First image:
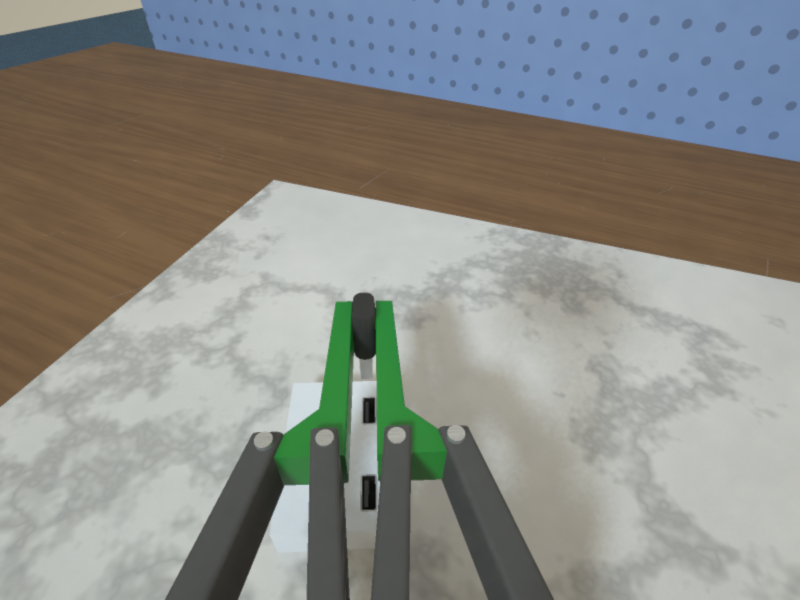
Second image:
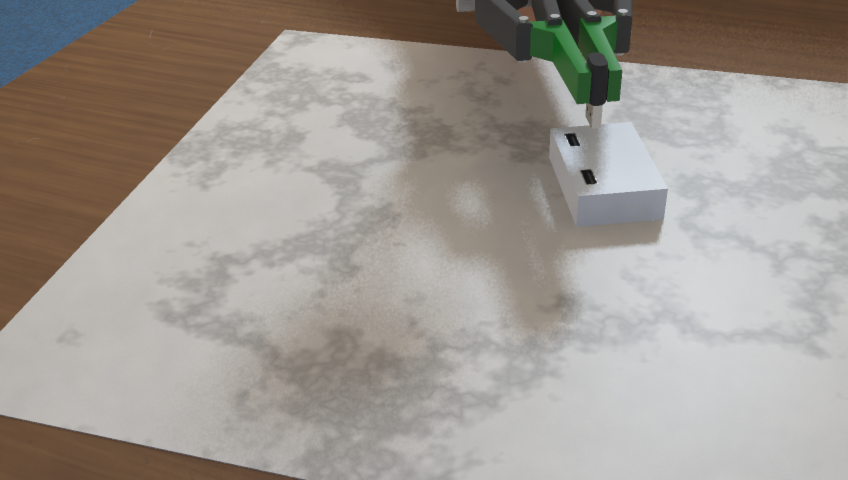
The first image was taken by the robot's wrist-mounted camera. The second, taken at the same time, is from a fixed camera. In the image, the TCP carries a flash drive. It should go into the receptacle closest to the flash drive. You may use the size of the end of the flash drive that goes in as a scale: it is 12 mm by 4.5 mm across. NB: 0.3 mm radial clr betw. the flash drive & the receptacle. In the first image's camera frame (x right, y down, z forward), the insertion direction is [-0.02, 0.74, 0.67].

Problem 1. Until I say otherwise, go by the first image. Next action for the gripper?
It's lined up and straight, so guide it straight in.
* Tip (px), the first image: [366, 366]
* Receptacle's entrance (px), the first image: [369, 410]
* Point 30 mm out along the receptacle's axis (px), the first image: [366, 364]
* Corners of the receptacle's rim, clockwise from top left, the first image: [363, 398], [375, 397], [375, 423], [362, 423]
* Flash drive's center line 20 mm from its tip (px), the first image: [364, 329]
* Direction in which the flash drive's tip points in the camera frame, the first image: [-0.02, 0.74, 0.67]
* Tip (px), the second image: [593, 122]
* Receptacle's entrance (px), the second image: [588, 176]
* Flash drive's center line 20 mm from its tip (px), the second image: [596, 82]
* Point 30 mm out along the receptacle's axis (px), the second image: [593, 121]
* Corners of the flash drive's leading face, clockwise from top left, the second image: [585, 116], [594, 115], [601, 128], [591, 129]
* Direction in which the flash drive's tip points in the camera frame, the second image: [0.03, 0.81, 0.59]
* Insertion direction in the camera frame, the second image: [0.03, 0.81, 0.59]
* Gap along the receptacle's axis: 29 mm
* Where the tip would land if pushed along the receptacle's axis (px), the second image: [588, 176]
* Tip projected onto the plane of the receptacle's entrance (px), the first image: [369, 410]
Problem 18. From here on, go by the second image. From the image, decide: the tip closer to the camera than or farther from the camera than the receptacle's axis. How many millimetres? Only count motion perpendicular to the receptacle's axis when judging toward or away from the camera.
0 mm
